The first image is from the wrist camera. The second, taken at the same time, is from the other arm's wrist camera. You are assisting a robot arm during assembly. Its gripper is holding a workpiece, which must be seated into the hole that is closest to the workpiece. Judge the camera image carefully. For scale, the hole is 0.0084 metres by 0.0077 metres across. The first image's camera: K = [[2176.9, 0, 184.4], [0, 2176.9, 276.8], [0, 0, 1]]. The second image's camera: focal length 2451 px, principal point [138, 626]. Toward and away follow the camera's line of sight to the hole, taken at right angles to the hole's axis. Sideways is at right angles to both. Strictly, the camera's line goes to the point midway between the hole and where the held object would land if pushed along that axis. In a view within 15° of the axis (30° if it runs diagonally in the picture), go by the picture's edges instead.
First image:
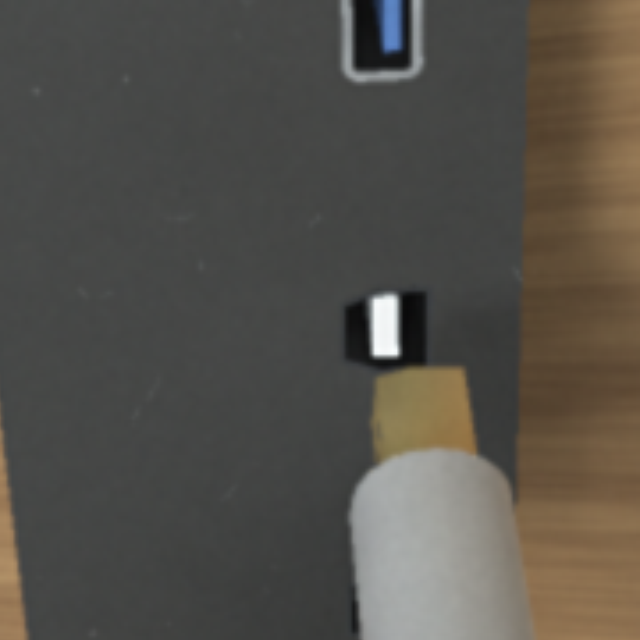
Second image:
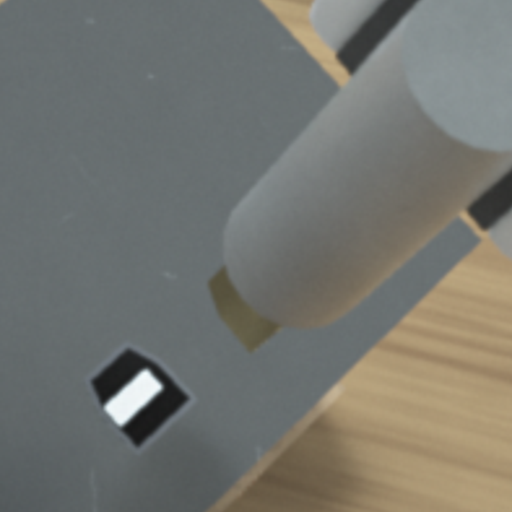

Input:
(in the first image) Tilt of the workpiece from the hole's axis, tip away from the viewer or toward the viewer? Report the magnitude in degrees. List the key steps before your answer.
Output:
If it were straight, the workpiece would be seen about 35° from end-on
It's seen about 46° from end-on
Its tail end leans 46 - 35 = 11° away from the viewer, so its tip points toward the viewer
Final answer: Toward, 11°
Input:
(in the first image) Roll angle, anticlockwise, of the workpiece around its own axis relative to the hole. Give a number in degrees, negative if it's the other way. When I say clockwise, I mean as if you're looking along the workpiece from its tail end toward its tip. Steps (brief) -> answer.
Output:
Across its tip, its midline runs from [373, 398] to [458, 398]
Matched to the hole, that would run from [373, 400] to [459, 396]
So it's rolled about 3° clockwise
Final answer: -3
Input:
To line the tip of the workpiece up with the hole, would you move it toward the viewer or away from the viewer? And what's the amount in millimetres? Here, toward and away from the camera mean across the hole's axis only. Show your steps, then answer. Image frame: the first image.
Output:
The first image: tip at [416, 398], hole at [386, 331]
The second image: tip at [254, 297], hole at [136, 394]
Let g be the gap along the axis, d the offset away from the first image's camera, and s the offset to the right in the first image
s ≈ 1.7 mm
In the first image it looks 6.1 mm out along the axis: 0.54 g + 0.84 d - 0.01 s = 6.1
In the second image it looks 13.5 mm out along the axis: 0.57 g - 0.82 d + 0.08 s = 13.5
Solving: g = 17.6 mm, d = -4.0 mm
Final answer: Away, 4.0 mm
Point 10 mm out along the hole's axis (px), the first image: [395, 391]
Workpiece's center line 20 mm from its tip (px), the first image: [439, 581]
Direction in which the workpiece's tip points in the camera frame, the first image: [-0.01, -0.68, 0.74]
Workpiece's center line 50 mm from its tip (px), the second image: [482, 70]
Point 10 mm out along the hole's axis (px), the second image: [181, 349]
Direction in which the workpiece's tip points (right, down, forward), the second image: [-0.27, 0.19, 0.94]
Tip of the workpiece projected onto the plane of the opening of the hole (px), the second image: [172, 377]
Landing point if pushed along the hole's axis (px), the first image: [398, 291]
